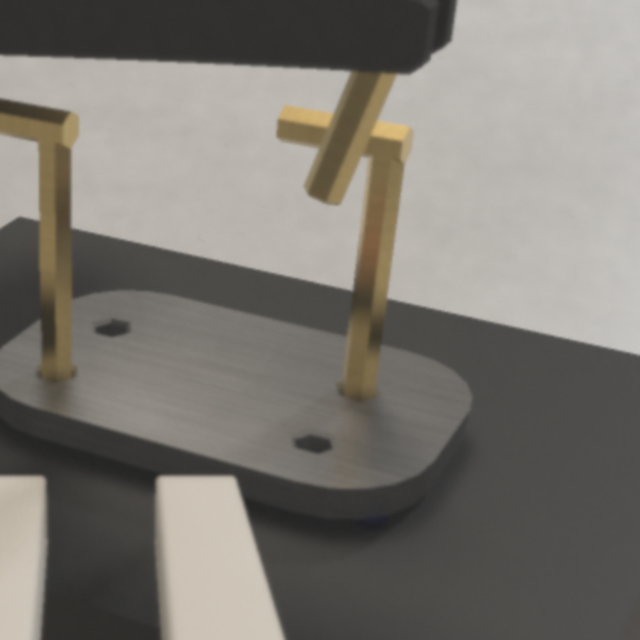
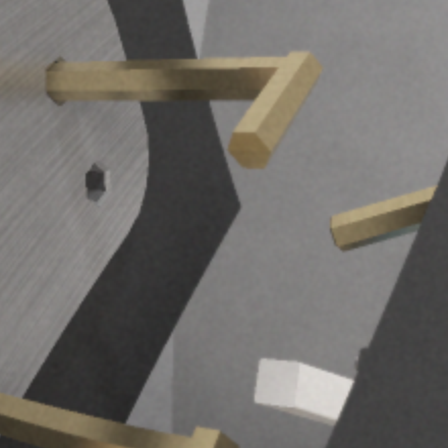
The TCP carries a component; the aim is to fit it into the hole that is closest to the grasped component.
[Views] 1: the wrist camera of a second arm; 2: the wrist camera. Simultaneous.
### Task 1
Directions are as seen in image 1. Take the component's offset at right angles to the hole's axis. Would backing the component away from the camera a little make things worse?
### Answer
No
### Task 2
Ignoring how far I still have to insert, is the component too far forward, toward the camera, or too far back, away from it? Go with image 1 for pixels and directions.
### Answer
It's too far forward.
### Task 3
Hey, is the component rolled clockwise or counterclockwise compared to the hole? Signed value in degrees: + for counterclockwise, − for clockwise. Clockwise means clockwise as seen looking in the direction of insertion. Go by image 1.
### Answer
2
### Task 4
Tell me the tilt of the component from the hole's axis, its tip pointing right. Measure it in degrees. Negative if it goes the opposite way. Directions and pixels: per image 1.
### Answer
-17
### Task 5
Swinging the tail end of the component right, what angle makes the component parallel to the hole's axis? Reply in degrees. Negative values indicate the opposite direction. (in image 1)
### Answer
-17
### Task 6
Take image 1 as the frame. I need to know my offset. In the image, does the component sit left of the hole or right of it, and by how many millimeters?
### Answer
Left of it, 2.6 mm
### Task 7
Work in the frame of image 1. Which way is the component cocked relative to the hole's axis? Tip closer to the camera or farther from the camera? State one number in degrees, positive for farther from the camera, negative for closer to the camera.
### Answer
-6
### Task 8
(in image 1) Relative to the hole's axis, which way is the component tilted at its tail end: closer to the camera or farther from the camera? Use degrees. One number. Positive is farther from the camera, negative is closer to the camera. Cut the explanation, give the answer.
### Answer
6
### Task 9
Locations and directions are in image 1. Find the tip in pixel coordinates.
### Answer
(321, 197)
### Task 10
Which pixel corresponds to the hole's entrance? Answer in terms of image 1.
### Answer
(314, 441)
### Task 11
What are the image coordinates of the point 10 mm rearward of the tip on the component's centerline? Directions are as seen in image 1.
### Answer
(350, 127)
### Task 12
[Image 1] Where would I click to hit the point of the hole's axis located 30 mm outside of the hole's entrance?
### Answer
(333, 260)
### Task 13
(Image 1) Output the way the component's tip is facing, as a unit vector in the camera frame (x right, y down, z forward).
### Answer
[-0.32, 0.81, 0.50]
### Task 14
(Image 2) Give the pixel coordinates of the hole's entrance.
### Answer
(98, 183)
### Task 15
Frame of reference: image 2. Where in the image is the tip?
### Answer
(335, 234)
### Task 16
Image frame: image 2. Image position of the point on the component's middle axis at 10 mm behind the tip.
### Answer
(396, 217)
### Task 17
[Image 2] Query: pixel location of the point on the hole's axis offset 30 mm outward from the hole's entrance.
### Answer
(252, 191)
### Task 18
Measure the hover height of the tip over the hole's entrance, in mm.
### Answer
42.0
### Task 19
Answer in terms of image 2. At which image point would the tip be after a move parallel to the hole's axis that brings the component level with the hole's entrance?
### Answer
(113, 219)
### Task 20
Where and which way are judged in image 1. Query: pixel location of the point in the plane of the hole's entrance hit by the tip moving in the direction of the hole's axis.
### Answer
(294, 462)
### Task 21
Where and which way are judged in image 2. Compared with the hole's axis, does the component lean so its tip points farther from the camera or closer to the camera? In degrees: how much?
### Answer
4° closer
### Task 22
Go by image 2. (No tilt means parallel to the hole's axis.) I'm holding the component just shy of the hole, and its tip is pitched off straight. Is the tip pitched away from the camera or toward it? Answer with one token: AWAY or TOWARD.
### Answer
TOWARD
